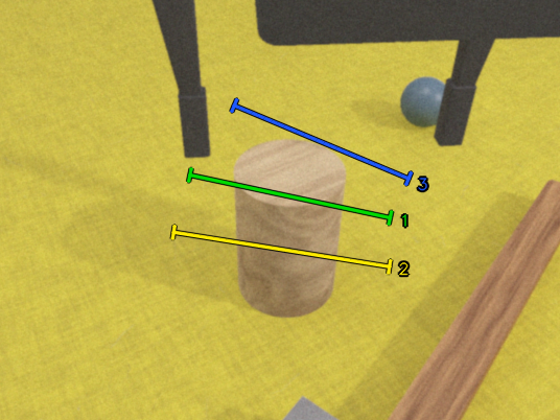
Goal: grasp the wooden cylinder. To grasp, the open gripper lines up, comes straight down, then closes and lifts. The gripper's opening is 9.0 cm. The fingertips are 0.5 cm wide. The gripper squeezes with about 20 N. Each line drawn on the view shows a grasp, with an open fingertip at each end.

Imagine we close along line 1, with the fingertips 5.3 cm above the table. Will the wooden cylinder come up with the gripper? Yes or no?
Yes
